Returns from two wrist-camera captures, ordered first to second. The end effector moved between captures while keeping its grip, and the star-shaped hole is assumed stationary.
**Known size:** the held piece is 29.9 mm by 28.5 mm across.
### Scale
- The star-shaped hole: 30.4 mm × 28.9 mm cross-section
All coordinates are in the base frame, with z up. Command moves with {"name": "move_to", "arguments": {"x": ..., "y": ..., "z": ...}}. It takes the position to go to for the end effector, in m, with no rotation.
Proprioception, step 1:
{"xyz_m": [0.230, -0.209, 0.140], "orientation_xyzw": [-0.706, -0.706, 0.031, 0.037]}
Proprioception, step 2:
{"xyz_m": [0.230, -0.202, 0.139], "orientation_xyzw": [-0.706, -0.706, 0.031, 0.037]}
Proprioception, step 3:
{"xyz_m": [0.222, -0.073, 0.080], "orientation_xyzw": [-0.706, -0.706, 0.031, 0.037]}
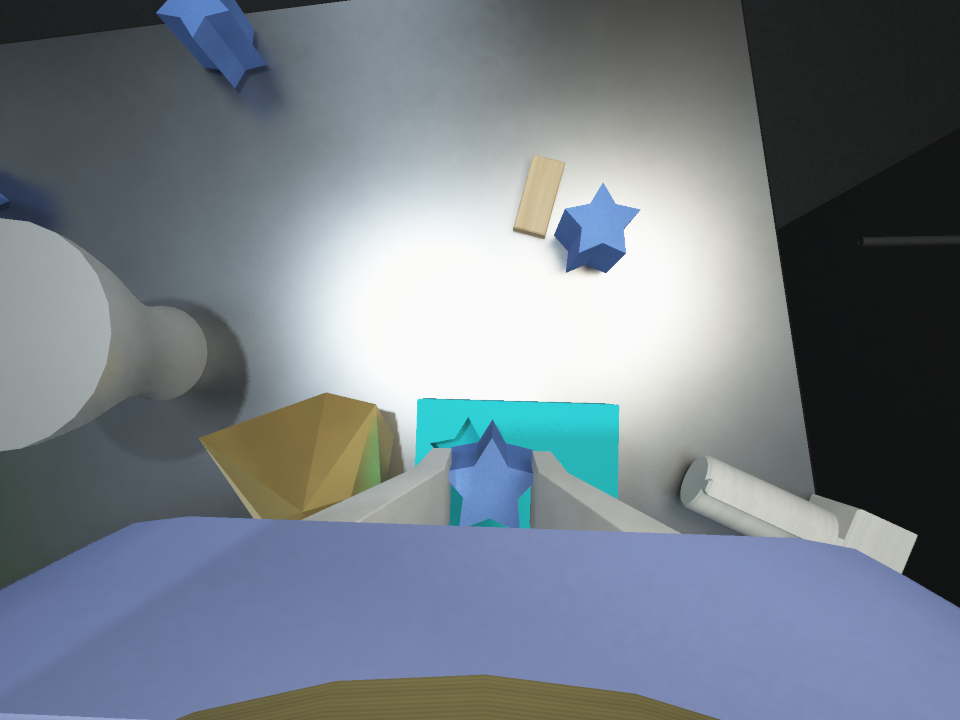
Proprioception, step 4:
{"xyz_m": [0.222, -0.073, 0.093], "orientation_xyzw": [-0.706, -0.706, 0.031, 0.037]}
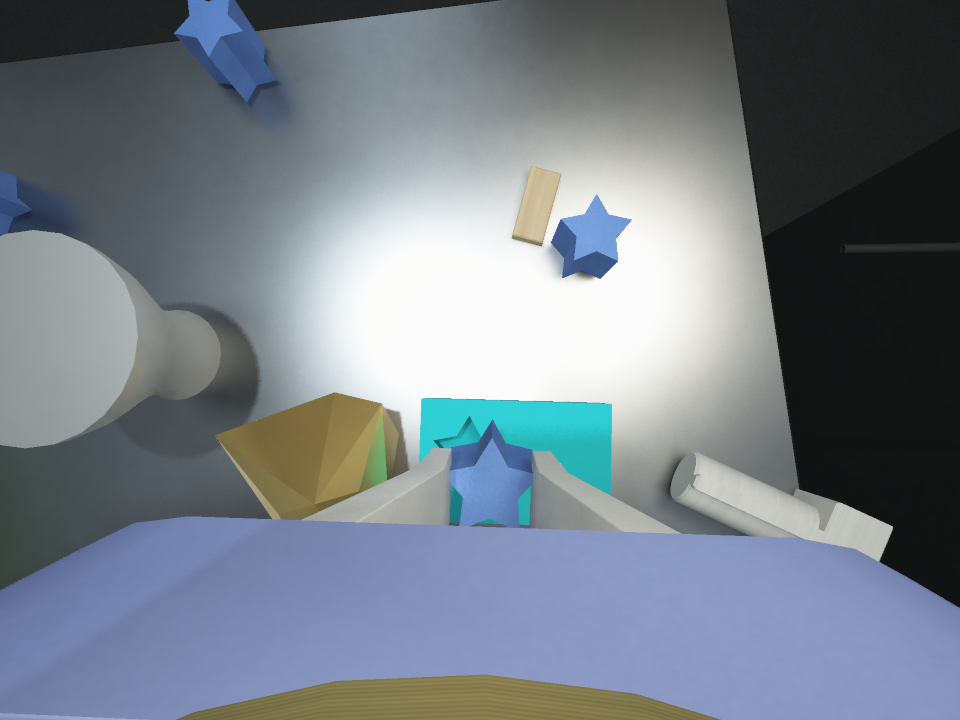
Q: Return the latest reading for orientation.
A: [-0.706, -0.706, 0.031, 0.037]
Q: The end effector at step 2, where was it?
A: [0.230, -0.202, 0.139]
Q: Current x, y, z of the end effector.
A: [0.222, -0.073, 0.093]
